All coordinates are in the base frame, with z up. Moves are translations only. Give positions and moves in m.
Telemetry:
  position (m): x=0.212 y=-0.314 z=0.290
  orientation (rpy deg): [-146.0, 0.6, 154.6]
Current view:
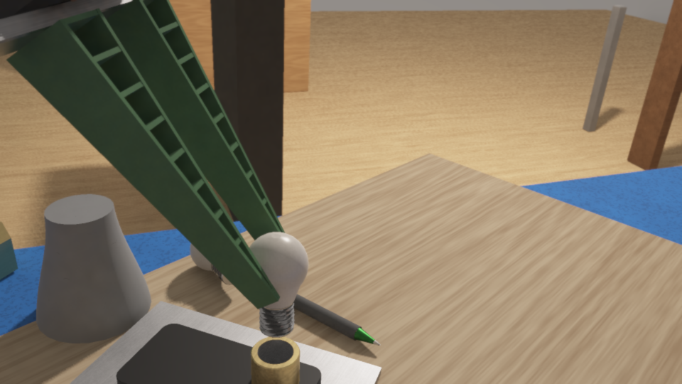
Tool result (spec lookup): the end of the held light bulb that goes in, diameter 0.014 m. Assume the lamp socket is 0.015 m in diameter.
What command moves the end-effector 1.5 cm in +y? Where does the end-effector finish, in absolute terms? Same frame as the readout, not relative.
x=0.212 y=-0.299 z=0.290
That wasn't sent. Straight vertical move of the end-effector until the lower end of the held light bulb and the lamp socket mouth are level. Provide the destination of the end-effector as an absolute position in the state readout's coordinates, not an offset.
x=0.212 y=-0.314 z=0.277
